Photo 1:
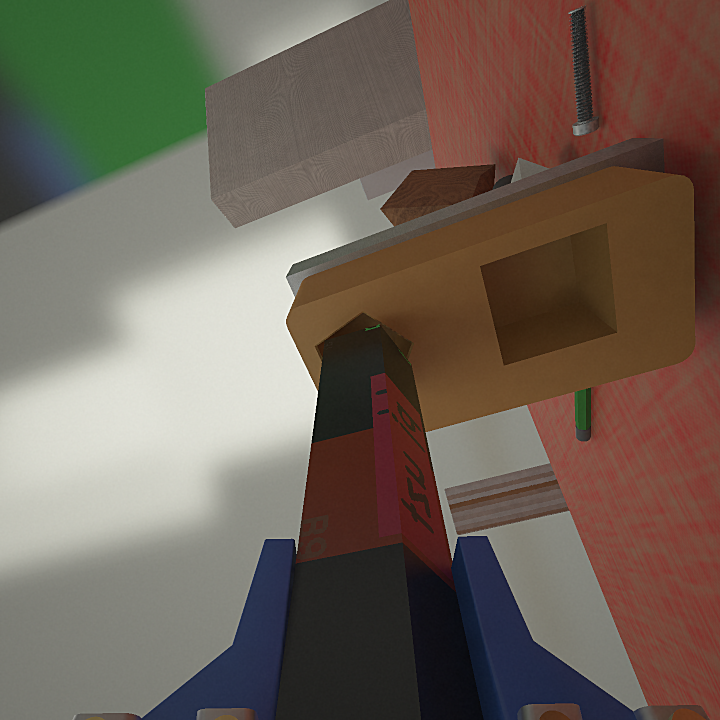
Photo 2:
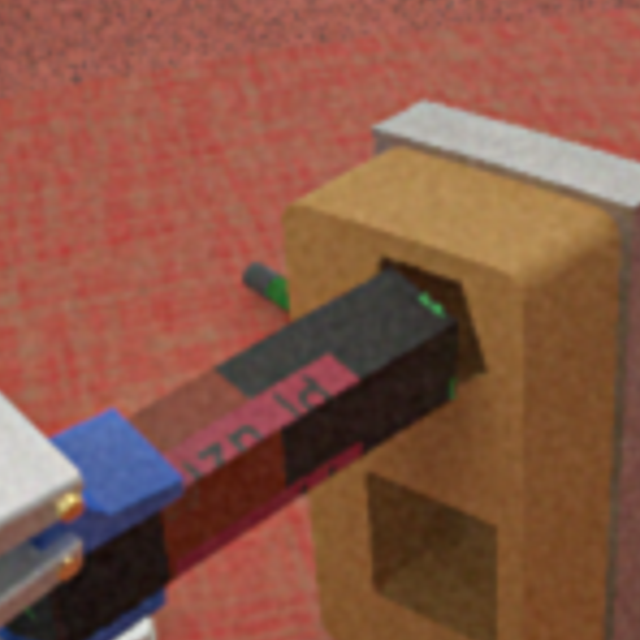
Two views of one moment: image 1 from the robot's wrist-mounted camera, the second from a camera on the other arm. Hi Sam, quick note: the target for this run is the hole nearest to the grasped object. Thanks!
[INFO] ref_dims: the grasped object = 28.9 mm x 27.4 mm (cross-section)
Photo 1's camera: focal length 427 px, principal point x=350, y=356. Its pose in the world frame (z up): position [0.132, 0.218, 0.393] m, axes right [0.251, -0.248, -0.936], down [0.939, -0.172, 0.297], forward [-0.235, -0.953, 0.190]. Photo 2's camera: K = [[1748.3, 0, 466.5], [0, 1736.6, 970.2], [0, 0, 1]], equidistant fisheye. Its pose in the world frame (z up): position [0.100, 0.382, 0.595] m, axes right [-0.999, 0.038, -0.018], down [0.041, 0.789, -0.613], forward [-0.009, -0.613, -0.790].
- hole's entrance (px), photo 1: x=364, y=359
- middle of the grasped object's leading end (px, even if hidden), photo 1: x=364, y=362
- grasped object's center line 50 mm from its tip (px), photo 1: x=367, y=481
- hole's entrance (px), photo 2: x=422, y=327
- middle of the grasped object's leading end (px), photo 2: x=413, y=335
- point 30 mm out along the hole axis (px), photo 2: x=321, y=394
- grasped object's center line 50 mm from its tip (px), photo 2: x=226, y=447
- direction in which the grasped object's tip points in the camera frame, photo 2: [0.66, -0.60, 0.46]
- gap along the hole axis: 3 mm
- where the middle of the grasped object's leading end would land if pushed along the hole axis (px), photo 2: x=424, y=328
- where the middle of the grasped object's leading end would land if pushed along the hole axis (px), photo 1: x=364, y=357

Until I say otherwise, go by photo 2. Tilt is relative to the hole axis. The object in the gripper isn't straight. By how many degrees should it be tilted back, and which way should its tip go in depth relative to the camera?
2°, tip away from the camera

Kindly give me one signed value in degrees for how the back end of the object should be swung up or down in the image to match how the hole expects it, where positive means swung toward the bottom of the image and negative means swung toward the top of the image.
+3°

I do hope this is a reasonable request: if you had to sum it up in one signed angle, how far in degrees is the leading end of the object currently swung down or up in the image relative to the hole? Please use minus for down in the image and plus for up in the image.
-3°

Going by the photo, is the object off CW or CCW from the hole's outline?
It's off 20° CW.

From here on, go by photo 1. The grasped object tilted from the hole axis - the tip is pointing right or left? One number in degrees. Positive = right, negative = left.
-1

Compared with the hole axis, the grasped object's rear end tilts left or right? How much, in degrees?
right, 1 degree
